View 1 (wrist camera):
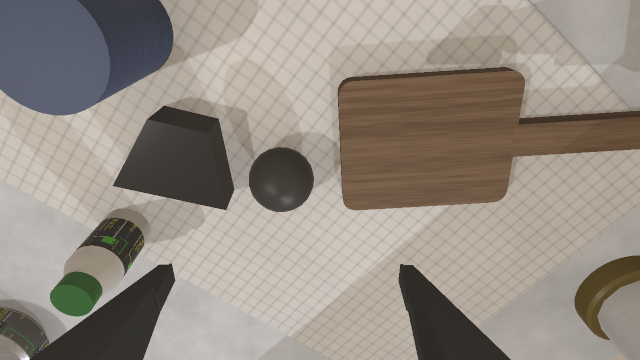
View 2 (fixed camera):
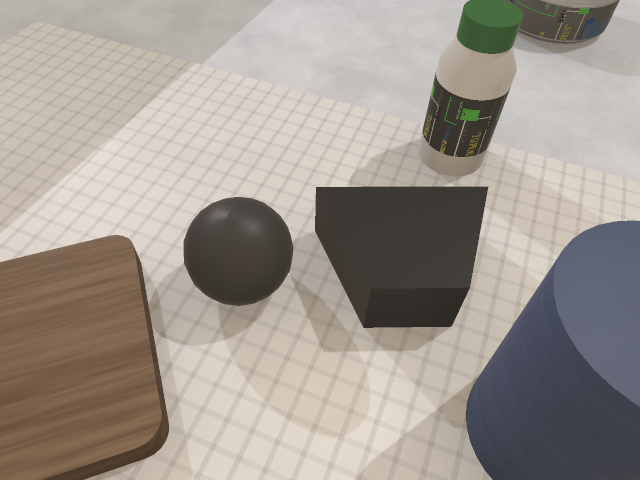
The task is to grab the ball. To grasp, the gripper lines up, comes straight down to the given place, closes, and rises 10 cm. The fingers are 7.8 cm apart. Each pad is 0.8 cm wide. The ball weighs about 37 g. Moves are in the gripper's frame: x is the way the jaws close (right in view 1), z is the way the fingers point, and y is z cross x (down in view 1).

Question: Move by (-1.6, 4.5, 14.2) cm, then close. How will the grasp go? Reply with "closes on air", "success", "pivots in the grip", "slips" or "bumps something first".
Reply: slips

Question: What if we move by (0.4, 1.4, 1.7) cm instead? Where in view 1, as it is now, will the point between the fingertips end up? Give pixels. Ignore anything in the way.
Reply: (300, 272)

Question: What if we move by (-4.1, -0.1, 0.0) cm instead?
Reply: (168, 269)
